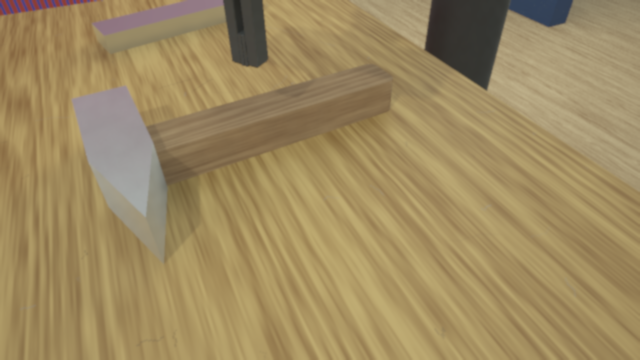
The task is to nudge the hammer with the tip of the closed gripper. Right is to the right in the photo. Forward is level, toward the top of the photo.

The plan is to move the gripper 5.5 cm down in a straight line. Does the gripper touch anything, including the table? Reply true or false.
true
